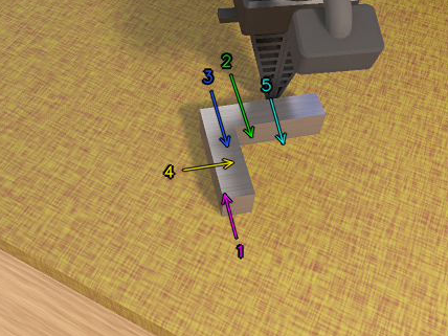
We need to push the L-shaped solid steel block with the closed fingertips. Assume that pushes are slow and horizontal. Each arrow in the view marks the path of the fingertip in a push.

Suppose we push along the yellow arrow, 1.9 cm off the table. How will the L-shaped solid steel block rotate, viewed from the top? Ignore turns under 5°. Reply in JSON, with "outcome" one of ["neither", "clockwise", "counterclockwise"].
{"outcome": "counterclockwise"}
